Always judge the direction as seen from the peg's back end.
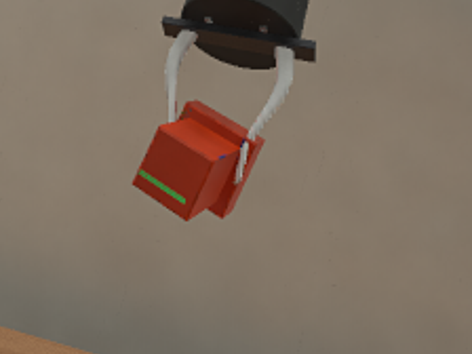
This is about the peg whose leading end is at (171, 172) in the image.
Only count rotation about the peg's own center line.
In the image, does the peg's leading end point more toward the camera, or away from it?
Toward
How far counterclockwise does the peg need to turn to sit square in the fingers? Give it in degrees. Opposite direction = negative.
-17
